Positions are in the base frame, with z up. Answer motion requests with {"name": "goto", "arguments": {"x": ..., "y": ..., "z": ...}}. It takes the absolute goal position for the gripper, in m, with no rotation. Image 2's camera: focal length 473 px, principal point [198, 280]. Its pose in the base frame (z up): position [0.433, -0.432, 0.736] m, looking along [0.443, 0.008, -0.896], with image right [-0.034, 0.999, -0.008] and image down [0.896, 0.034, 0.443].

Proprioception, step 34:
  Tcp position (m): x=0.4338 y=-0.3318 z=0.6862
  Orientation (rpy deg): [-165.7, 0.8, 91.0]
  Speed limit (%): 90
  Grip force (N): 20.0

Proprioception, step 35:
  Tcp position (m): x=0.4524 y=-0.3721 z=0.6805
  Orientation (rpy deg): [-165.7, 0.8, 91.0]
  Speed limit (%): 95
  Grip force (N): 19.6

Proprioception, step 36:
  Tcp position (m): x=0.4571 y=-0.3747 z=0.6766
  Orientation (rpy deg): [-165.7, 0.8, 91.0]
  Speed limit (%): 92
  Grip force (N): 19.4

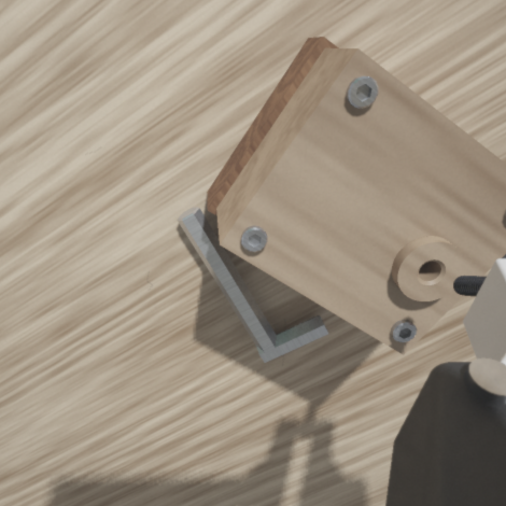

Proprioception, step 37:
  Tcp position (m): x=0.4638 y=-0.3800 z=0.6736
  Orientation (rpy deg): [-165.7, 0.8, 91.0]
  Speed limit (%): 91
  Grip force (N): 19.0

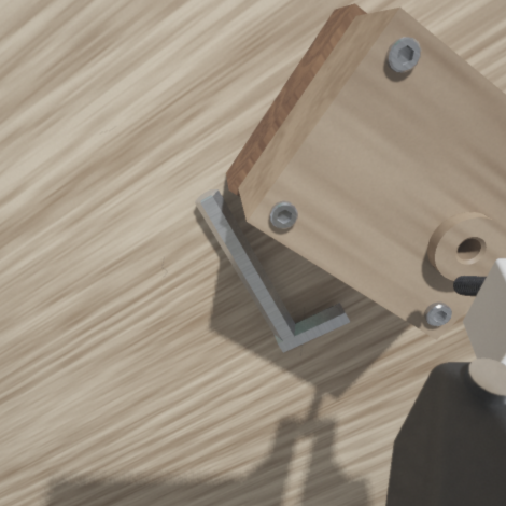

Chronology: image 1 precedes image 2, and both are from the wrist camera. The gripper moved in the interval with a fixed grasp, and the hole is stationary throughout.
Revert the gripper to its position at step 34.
{"name": "goto", "arguments": {"x": 0.4338, "y": -0.3318, "z": 0.6862}}
